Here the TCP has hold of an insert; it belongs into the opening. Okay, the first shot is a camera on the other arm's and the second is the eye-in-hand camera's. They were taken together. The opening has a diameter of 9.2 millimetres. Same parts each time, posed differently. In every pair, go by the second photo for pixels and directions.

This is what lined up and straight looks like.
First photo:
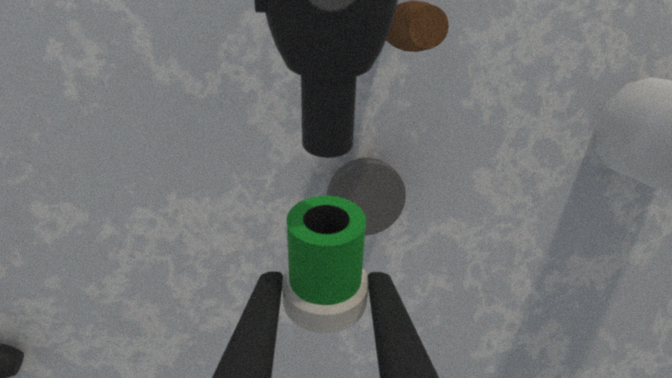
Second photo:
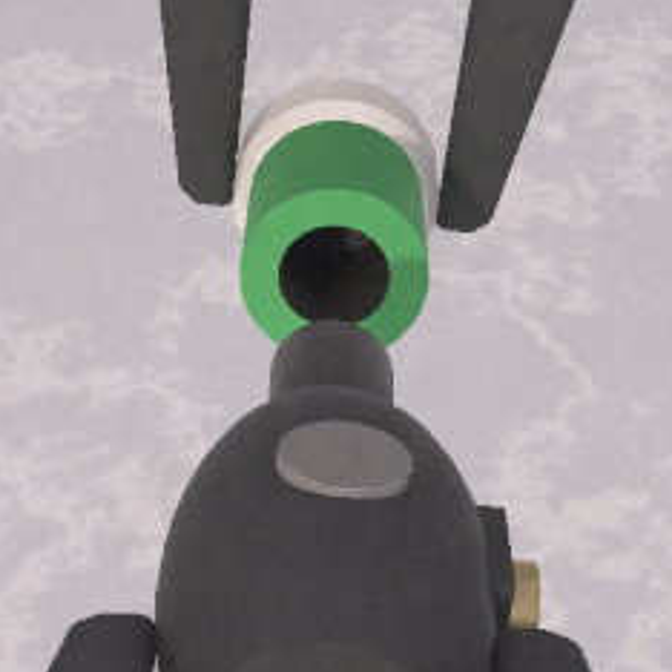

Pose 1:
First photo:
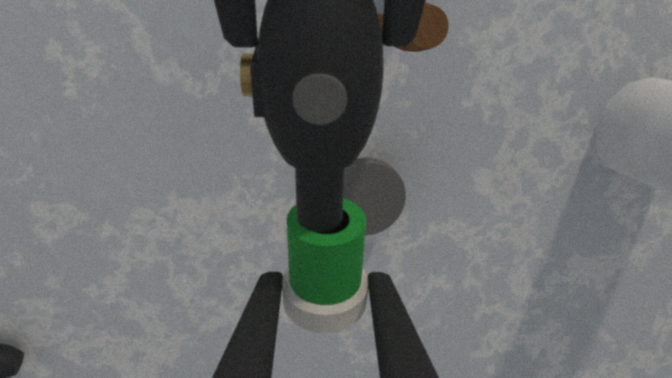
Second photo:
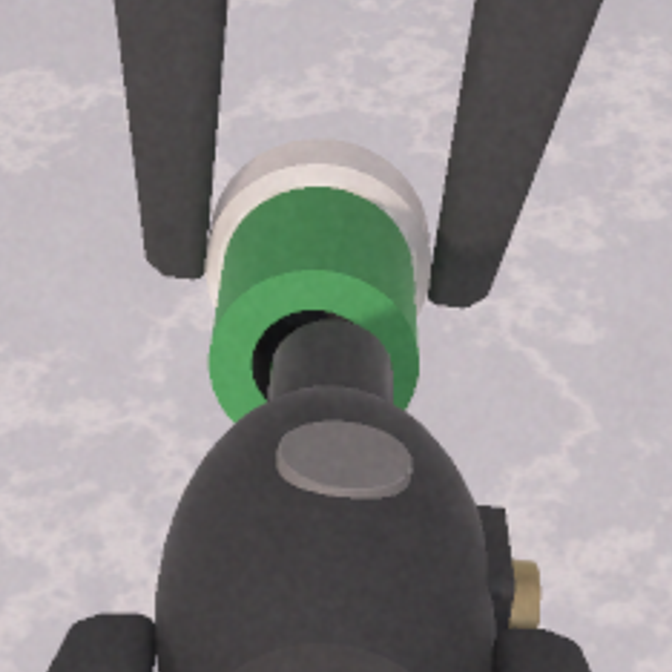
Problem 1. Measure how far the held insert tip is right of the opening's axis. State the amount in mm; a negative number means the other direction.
1.3

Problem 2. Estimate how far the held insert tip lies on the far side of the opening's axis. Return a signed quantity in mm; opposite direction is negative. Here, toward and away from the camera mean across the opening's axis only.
0.4
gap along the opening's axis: 0.1 mm

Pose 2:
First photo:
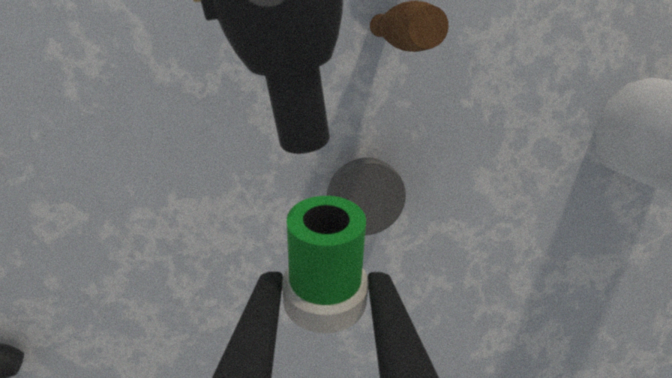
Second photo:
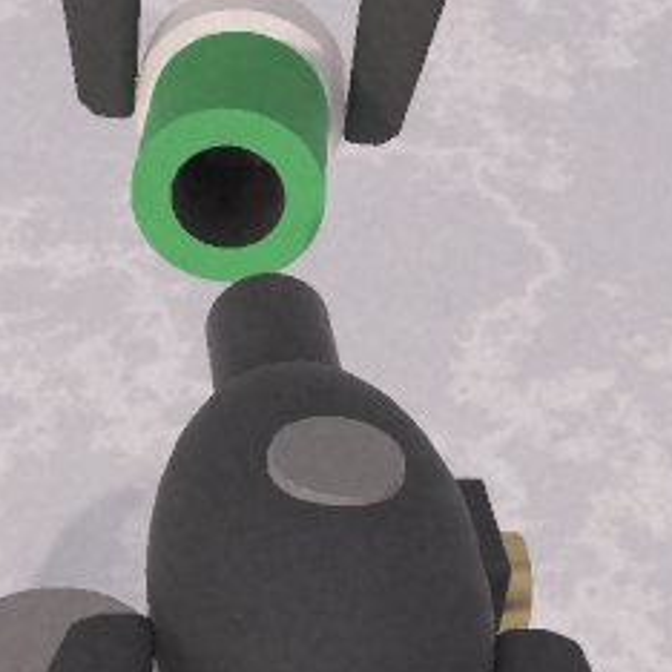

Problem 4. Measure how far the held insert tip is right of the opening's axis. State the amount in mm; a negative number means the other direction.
4.0

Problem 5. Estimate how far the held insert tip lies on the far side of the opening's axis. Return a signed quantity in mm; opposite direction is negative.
1.3
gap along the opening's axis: 16.6 mm

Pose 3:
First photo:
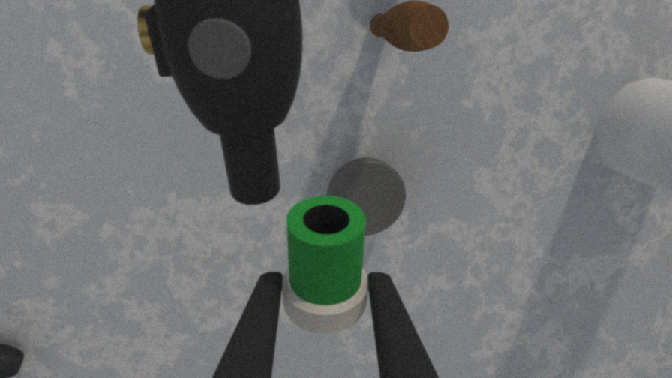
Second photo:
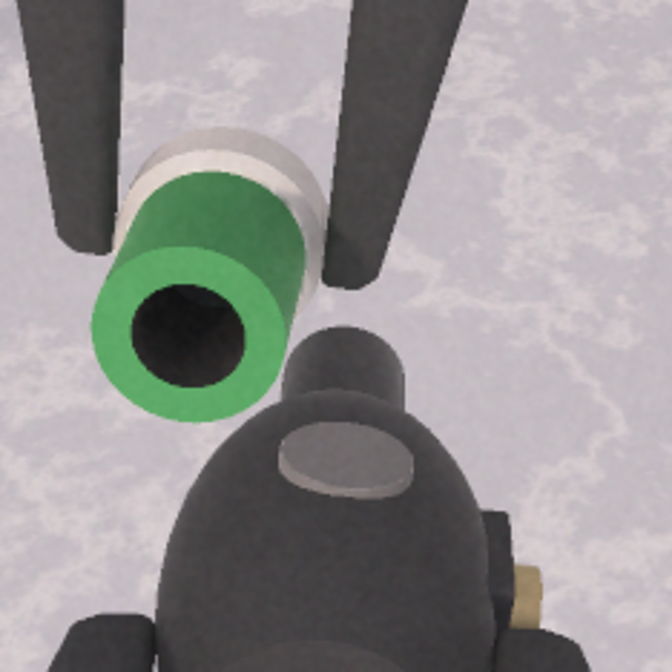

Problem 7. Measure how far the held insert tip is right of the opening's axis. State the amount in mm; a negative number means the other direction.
12.4

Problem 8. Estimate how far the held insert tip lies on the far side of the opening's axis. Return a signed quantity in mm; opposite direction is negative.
-4.6
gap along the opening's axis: 8.8 mm

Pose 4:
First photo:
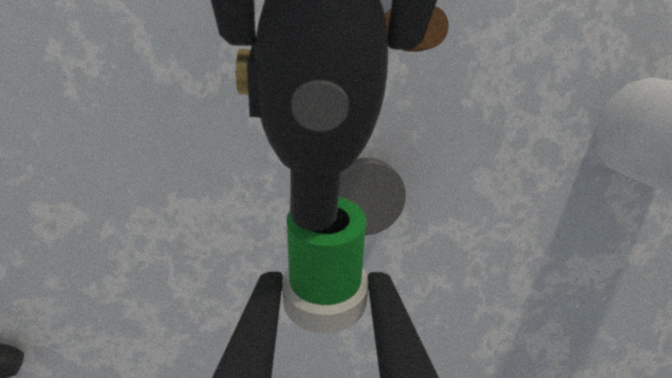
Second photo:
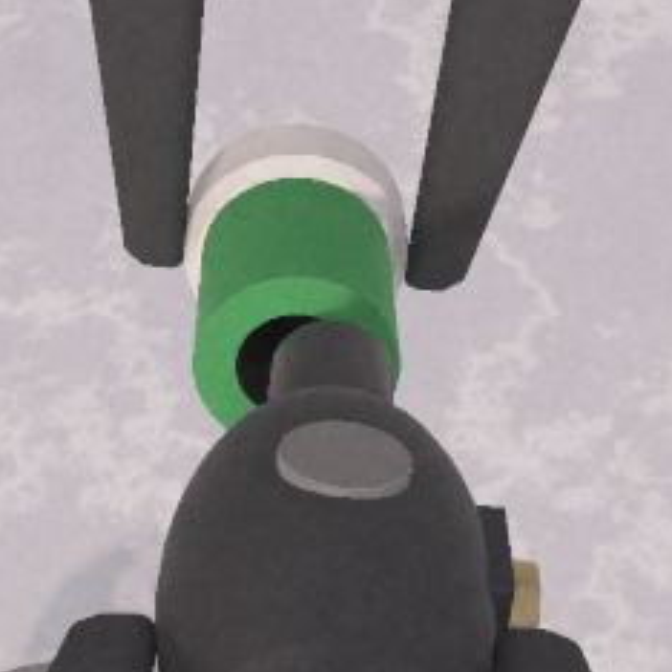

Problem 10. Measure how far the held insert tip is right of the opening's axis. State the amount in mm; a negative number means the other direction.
2.6

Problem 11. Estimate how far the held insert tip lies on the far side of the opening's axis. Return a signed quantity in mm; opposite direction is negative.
-0.7
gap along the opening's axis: 1.9 mm
